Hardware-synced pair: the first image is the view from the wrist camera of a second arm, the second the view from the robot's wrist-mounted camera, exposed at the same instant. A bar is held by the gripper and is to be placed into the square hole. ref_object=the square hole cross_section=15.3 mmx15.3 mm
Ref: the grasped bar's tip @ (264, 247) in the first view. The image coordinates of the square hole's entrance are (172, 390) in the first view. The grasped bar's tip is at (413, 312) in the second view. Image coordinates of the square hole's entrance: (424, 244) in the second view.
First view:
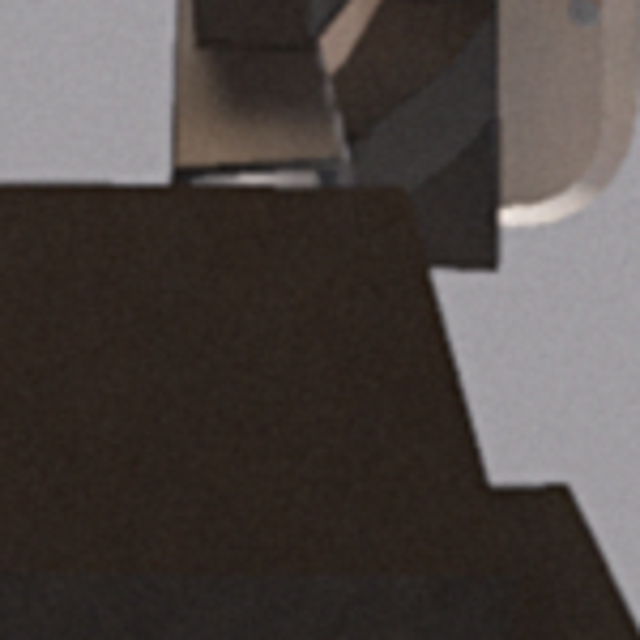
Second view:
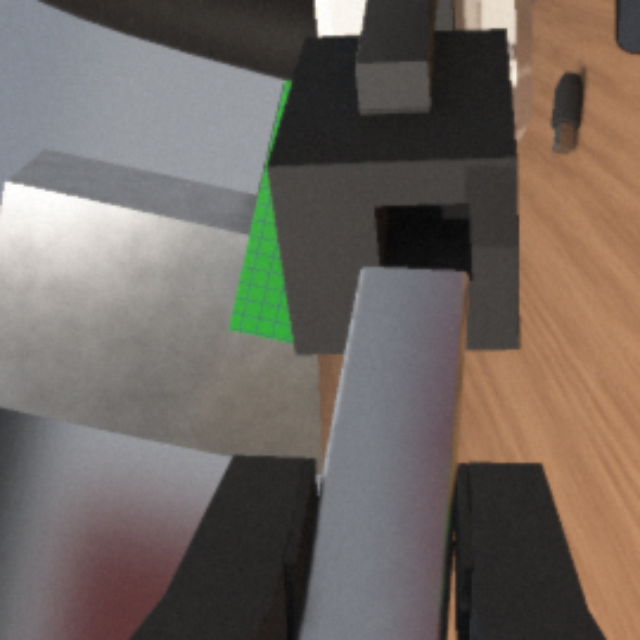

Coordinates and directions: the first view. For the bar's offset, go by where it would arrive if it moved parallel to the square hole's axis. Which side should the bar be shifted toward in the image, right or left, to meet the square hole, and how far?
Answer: Left, 7 mm

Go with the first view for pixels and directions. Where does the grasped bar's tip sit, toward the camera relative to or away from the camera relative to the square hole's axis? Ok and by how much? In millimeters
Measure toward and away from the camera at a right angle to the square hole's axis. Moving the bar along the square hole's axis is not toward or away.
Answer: 1 mm away

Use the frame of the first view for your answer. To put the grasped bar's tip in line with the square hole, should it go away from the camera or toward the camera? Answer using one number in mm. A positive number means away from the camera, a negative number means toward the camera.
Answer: -1

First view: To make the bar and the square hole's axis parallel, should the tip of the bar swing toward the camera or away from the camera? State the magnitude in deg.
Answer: 2° away

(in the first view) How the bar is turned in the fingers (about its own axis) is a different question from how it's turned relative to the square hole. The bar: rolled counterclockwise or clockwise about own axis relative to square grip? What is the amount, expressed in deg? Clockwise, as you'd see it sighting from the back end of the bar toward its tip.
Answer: 0°

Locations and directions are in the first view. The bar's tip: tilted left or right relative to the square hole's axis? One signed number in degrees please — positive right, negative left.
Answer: 0

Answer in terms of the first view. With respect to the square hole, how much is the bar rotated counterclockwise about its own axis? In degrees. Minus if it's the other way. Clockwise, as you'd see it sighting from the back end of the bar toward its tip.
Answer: -4
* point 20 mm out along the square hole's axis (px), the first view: (174, 282)
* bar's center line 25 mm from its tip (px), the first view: (255, 159)
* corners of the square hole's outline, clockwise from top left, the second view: (373, 206), (469, 203), (472, 281), (381, 283)
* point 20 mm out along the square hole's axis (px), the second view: (420, 317)
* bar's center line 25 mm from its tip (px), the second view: (399, 433)
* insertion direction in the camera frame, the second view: [0.03, -0.58, 0.81]
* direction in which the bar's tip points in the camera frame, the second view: [0.07, -0.59, 0.81]
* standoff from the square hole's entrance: 29 mm
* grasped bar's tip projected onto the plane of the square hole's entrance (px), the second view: (420, 206)
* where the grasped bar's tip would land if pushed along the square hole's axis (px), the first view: (276, 393)
